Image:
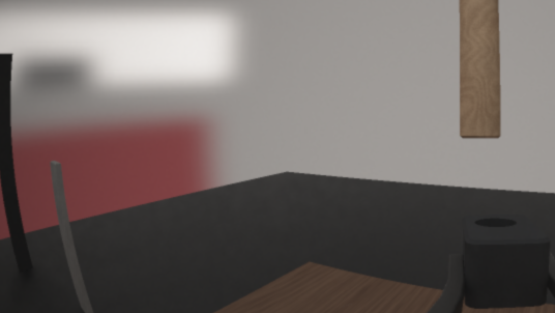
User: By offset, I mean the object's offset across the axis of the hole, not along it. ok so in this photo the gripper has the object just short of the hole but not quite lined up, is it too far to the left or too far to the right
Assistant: too far to the left
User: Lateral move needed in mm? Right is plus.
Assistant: 5.4 mm
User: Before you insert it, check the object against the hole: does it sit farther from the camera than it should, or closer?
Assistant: Farther
